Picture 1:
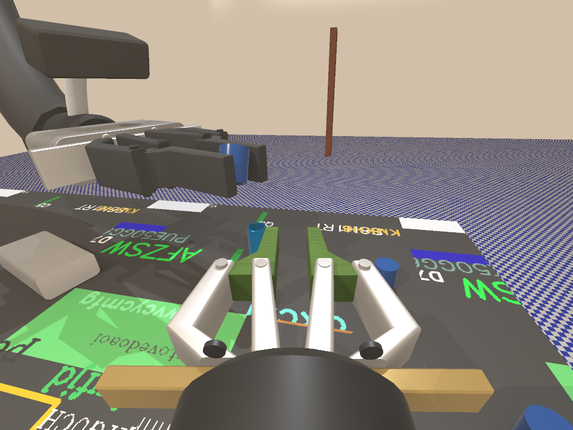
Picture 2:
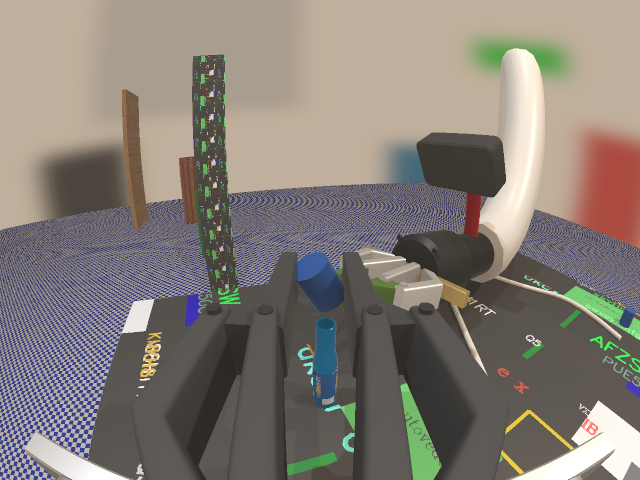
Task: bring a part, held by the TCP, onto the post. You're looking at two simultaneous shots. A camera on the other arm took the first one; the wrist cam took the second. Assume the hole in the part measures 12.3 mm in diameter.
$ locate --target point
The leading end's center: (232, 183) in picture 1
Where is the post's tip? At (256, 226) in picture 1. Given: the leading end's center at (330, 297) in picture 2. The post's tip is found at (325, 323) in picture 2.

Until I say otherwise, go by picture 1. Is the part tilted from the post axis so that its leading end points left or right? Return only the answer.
Left

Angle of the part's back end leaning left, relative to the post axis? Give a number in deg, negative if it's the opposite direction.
-9.6

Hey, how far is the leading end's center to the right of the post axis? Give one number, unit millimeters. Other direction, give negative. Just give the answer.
-10.6

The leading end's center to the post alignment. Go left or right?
Right

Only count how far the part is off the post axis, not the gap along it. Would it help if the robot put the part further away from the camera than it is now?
No

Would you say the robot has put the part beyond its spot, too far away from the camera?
Yes

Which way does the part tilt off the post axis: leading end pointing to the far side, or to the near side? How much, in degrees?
Near side, 27.6 degrees

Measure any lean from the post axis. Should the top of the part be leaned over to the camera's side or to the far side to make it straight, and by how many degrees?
To the camera's side, 27.6 degrees.

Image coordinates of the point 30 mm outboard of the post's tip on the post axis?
(252, 175)

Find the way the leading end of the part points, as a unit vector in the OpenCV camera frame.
[-0.06, 1.00, -0.05]

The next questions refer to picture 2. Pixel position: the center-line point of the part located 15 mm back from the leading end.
(313, 273)

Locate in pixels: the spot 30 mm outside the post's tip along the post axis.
(326, 270)

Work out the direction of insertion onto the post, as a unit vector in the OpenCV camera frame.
[0.00, 0.94, 0.34]

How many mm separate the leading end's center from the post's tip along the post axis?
23.8 mm

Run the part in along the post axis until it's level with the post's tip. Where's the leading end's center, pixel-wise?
(329, 340)

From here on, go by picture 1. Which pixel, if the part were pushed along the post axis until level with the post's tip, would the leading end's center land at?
(237, 221)
